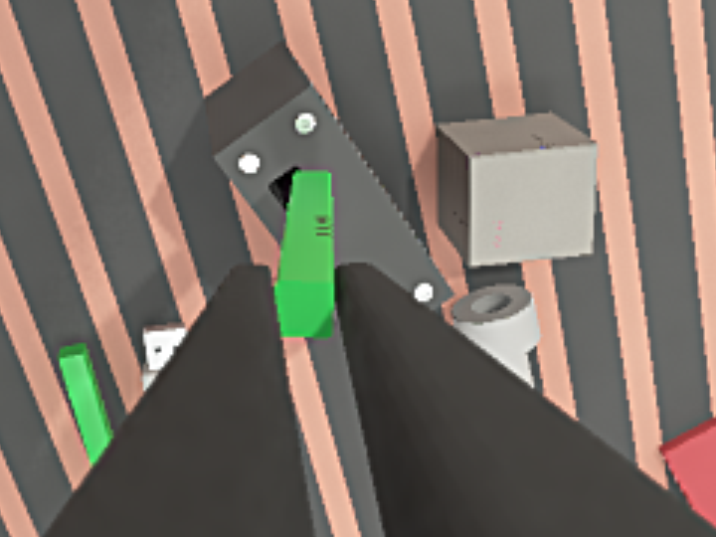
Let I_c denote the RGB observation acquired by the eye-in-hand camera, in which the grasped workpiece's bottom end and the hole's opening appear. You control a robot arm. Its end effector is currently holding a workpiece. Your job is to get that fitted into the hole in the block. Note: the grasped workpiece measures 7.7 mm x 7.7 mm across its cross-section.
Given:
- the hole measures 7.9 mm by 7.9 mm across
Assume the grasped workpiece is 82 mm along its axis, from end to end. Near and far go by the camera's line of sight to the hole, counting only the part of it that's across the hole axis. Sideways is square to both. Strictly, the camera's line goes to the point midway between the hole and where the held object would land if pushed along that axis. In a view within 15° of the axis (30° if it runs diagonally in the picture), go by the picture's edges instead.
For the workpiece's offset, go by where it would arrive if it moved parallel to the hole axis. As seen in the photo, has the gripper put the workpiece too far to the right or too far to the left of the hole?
It has put it too far to the right.
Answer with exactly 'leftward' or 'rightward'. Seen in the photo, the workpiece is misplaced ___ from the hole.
rightward
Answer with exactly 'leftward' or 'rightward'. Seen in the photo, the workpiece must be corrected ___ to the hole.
leftward
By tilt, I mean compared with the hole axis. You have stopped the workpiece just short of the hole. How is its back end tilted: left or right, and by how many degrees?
Left, 5.2°
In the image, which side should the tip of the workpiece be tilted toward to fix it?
Left
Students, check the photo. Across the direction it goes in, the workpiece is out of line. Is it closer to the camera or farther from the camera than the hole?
Closer
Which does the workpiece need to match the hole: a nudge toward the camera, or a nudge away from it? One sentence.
It needs a nudge away from the camera.
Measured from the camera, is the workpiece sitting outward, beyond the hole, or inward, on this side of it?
Inward
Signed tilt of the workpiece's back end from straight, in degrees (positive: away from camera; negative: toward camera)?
-8.4°
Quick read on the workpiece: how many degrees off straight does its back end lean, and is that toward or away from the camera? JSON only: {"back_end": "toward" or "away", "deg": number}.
{"back_end": "toward", "deg": 8.4}
